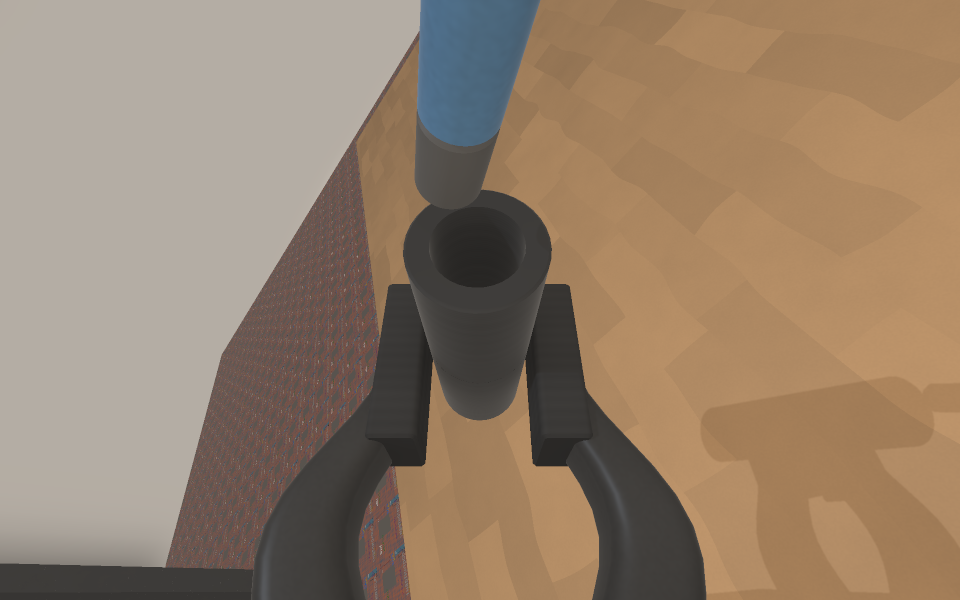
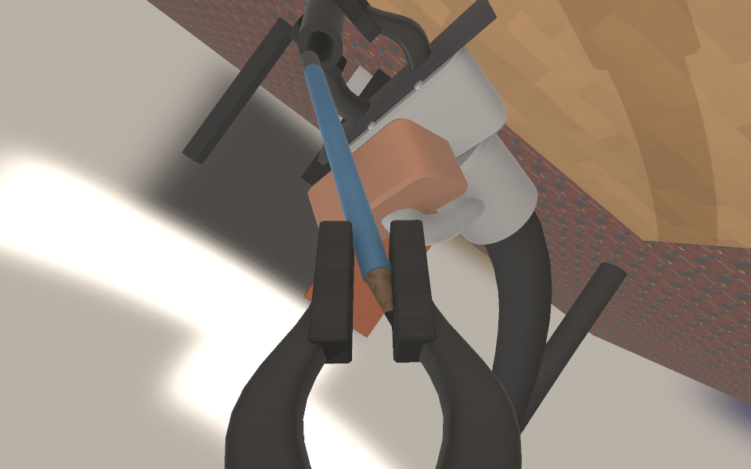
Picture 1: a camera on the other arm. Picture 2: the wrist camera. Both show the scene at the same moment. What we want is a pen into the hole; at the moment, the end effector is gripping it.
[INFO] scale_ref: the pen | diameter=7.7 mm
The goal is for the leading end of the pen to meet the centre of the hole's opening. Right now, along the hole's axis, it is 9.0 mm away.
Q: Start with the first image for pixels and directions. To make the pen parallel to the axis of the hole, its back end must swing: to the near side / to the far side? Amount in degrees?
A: 11 degrees to the far side
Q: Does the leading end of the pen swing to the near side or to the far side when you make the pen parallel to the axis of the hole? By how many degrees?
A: 11 degrees to the near side
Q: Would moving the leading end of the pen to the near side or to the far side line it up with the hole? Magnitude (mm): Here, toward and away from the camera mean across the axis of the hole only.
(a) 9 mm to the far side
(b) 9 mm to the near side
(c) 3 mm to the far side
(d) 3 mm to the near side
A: d
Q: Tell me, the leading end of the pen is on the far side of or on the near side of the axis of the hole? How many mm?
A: 3 mm to the far side
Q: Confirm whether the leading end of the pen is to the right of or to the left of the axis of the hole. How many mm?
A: 3 mm left
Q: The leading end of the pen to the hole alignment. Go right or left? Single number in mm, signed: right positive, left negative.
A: 3
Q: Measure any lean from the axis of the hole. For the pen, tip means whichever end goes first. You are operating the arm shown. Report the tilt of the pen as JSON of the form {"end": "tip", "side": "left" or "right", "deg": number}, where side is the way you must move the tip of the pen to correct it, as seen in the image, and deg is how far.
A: {"end": "tip", "side": "right", "deg": 9}
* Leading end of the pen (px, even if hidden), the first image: [447, 183]
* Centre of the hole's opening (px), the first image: [477, 245]
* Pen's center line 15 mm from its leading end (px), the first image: [464, 84]
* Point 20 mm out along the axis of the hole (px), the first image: [475, 117]
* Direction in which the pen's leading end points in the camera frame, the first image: [-0.16, 0.26, 0.95]
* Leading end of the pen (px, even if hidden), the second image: [309, 58]
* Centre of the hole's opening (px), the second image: [320, 47]
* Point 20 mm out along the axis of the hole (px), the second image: [316, 70]
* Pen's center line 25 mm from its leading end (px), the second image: [319, 91]
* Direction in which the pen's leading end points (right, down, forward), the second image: [-0.26, -0.79, 0.55]
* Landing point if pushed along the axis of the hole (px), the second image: [311, 48]
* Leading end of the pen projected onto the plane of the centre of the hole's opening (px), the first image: [452, 230]
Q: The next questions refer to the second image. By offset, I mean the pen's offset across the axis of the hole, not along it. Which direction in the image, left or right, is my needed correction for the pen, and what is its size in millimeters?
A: Right, 4 mm
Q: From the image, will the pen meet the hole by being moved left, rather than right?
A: No
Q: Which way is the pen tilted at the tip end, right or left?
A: Left
